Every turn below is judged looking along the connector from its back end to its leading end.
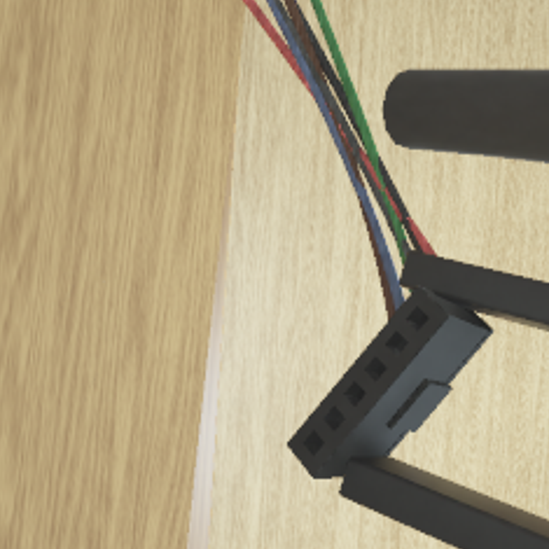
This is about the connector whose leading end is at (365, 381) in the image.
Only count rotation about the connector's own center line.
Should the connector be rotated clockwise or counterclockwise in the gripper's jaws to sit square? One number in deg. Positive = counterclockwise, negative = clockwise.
-26
